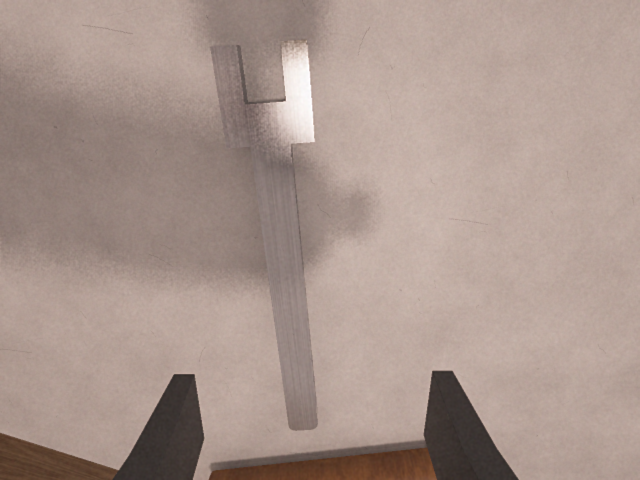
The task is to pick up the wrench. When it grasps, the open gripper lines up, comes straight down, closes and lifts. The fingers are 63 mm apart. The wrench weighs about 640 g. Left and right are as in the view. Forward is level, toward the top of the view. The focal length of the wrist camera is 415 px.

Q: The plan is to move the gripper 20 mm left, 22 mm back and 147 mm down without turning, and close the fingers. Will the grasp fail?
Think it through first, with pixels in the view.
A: Open fingertips: (230, 252) and (332, 251)
Their height above the table: 4 mm
Way in: clear.
The fingers overlap it by 9 mm from their tips.
Width at the pads: 23 mm
Once gripped, the pads press on it head-on.
Weight: about 640 g
Center of mass: (284, 253), 1 mm horizontally from the middle of where it's gripped
The pads can hold that.
Answer: No

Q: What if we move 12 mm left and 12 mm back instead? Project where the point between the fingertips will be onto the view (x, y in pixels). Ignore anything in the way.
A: (273, 439)

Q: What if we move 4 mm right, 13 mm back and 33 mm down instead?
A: (323, 363)

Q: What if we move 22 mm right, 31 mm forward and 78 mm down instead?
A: (364, 205)

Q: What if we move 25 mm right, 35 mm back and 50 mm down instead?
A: (373, 376)

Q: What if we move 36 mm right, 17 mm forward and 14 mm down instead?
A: (438, 324)

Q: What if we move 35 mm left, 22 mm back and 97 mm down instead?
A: (245, 294)

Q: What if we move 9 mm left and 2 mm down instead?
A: (282, 400)
